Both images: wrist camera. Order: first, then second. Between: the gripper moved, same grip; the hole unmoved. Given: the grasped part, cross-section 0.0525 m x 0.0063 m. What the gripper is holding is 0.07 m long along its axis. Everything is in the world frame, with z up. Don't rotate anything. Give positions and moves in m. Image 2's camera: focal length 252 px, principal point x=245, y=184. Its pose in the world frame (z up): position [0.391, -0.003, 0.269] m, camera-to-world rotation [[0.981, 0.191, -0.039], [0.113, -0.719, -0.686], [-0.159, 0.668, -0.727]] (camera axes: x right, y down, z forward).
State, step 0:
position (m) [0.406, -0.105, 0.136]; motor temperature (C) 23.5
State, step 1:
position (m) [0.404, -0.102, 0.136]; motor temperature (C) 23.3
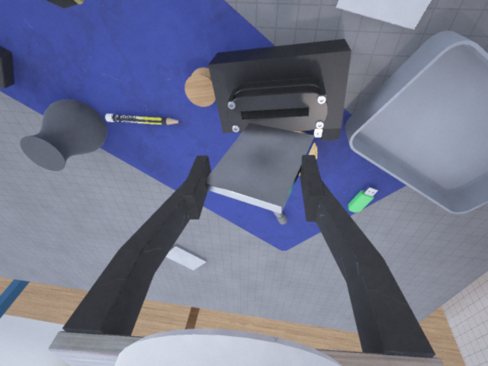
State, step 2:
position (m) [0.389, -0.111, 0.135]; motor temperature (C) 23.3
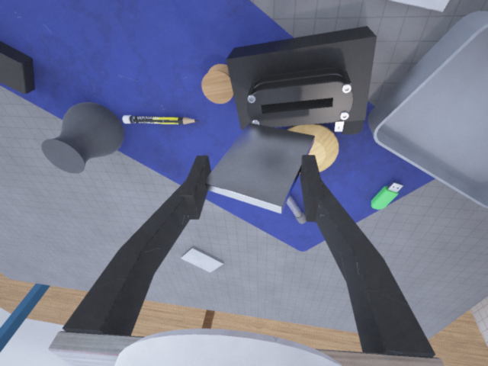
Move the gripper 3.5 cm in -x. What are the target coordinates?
[0.354, -0.111, 0.135]
